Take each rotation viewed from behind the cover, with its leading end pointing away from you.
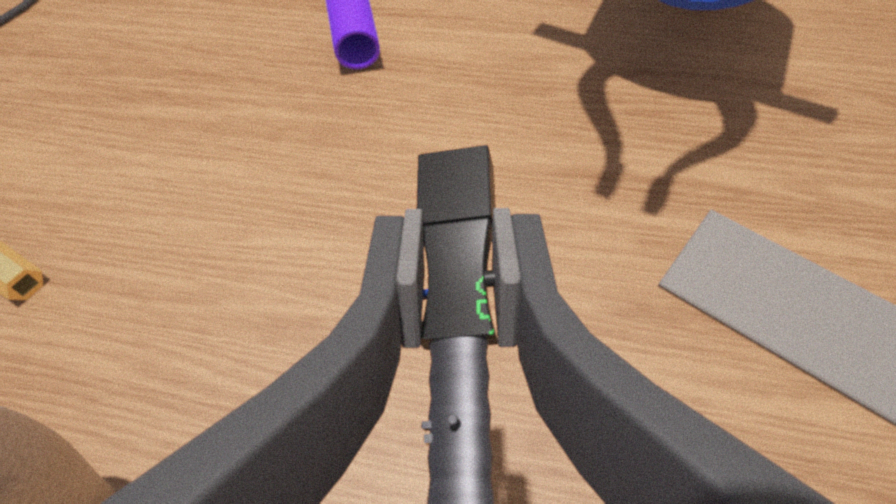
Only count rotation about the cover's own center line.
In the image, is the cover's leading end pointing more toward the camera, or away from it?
Away
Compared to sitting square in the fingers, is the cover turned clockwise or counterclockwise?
Counterclockwise
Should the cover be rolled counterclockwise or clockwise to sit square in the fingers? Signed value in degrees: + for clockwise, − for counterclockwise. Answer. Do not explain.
11.2
